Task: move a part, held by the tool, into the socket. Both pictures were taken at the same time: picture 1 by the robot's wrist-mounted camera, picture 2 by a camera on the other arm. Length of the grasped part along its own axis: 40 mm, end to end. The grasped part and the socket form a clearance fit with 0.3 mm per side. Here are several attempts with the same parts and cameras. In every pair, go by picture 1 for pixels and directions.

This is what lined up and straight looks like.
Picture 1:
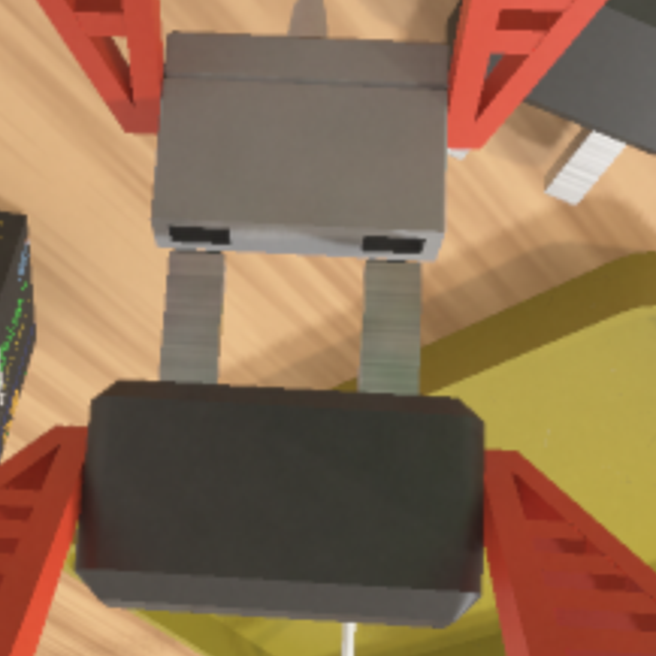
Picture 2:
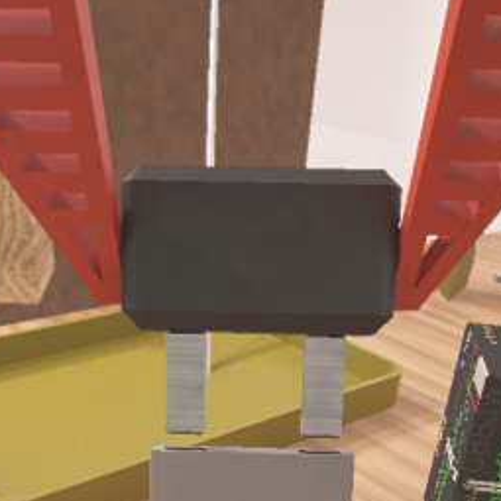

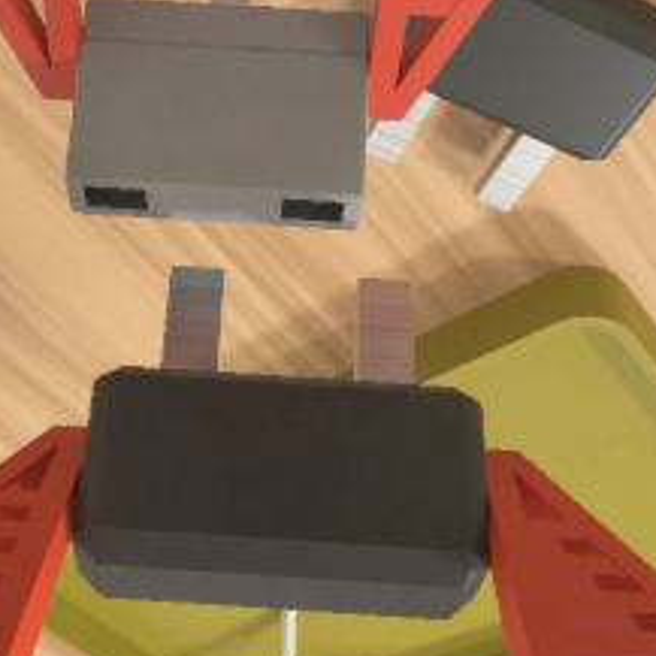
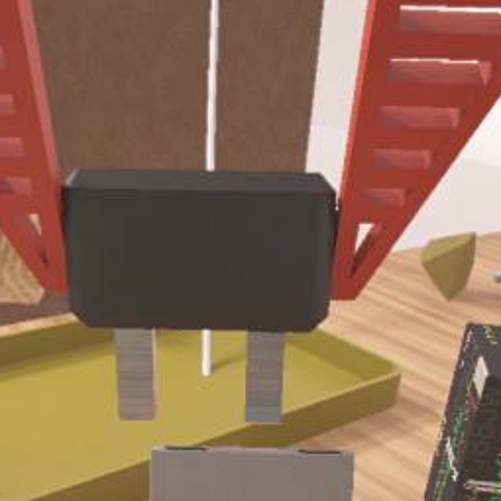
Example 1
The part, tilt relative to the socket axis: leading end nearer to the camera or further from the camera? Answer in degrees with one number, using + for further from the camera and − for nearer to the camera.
13

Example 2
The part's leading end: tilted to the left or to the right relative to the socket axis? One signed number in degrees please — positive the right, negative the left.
0
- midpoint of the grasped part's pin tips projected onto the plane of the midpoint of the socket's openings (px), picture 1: (292, 249)
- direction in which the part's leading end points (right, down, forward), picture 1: [0.06, -0.86, 0.51]

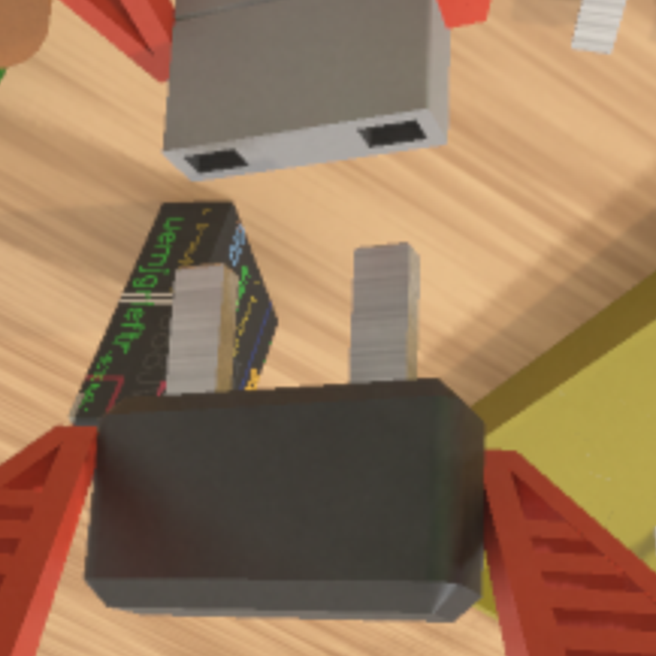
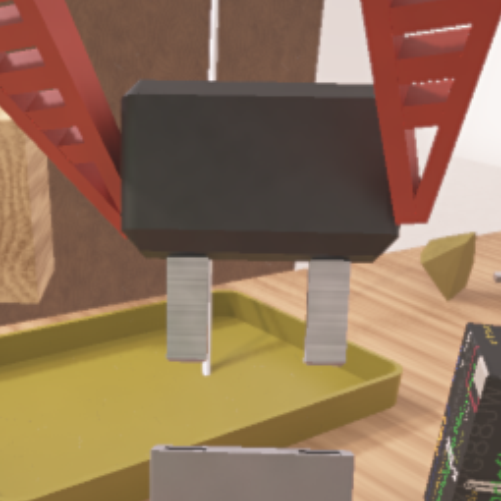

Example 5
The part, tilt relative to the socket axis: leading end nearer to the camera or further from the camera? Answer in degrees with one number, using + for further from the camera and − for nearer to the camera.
0

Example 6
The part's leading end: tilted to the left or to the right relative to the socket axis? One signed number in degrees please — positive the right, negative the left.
0
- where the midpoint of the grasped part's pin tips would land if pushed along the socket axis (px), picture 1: (300, 148)
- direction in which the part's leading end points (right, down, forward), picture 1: [0.06, -0.97, 0.24]

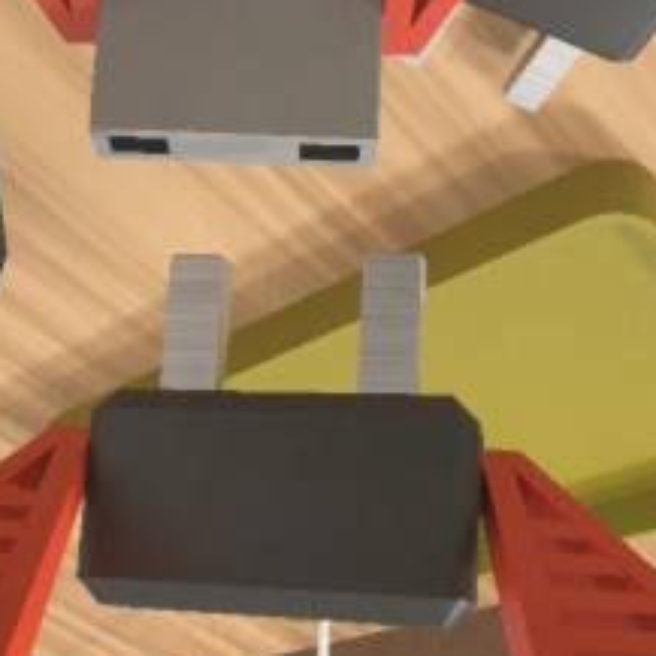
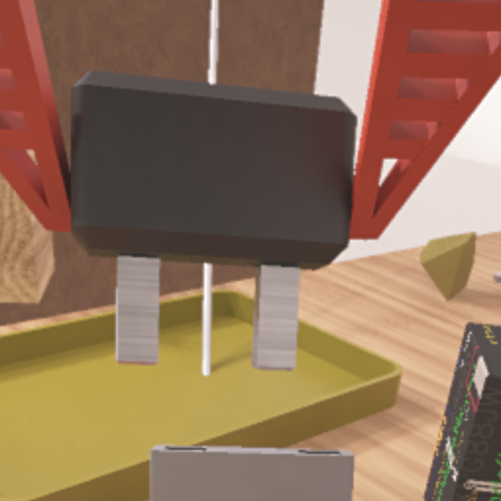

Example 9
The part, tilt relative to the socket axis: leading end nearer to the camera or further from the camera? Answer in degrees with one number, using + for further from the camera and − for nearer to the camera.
0

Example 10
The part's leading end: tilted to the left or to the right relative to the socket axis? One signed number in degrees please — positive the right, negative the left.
1
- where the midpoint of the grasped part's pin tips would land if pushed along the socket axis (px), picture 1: (302, 147)
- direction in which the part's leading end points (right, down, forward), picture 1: [0.07, -0.98, 0.17]
